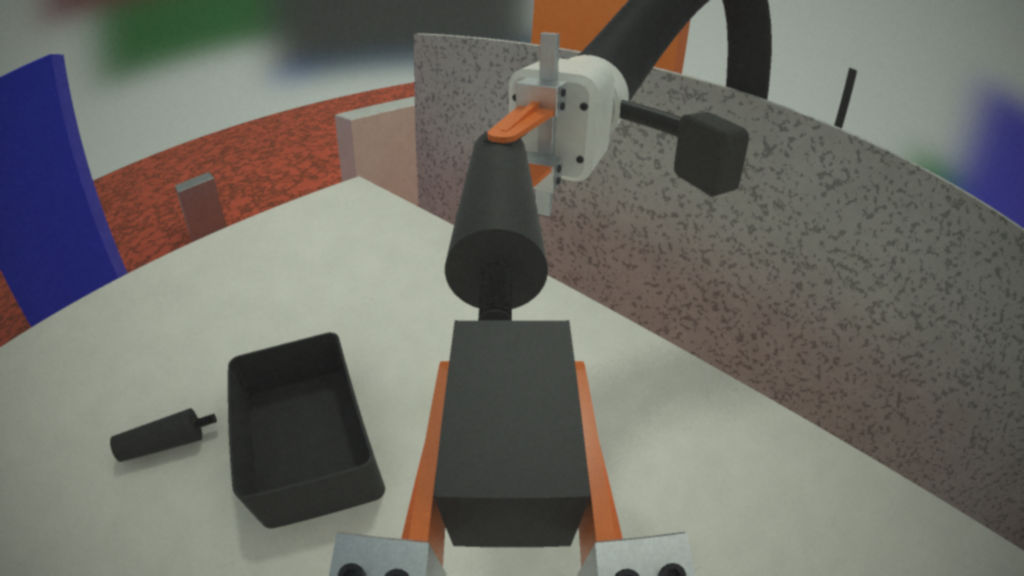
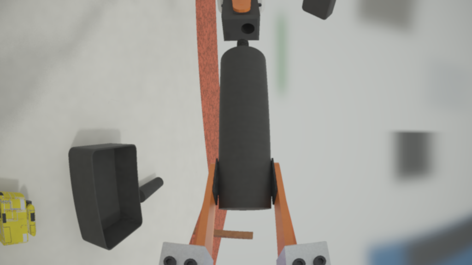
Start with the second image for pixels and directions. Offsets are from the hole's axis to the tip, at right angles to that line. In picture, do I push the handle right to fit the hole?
Yes
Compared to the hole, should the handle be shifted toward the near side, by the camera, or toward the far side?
Toward the near side, 5.9 mm.
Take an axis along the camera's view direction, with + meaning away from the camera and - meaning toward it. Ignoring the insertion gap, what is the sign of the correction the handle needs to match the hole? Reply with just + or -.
-
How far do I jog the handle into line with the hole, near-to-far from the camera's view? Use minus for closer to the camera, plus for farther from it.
-5.9 mm
